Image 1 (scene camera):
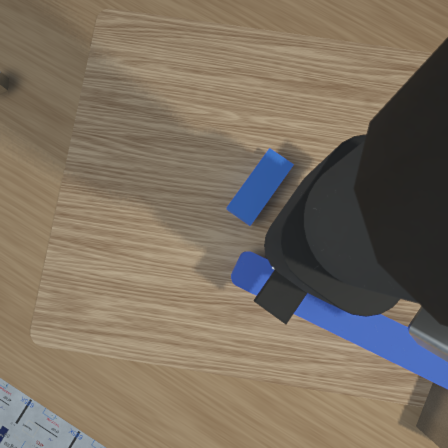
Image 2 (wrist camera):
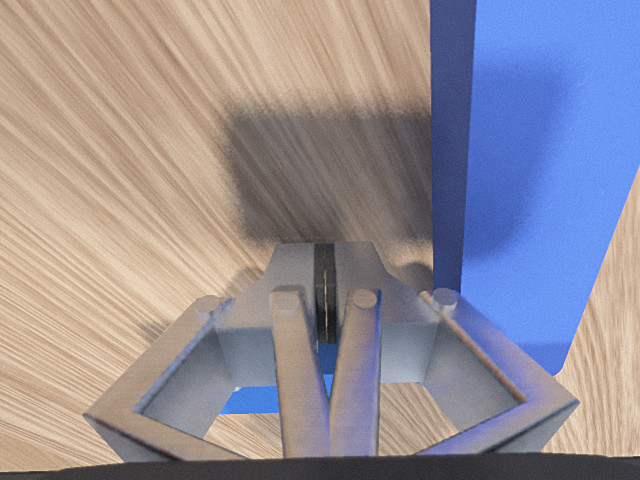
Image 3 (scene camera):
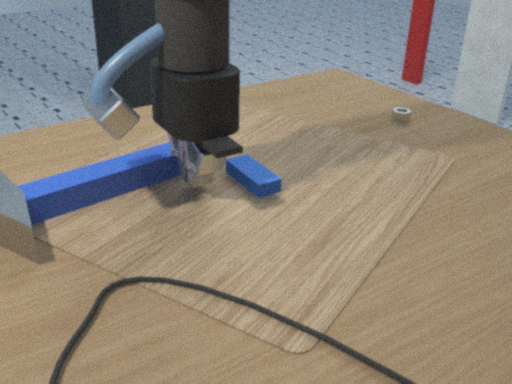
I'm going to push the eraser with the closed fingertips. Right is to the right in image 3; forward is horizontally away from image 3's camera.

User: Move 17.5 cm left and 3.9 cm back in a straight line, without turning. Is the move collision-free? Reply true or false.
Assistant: false
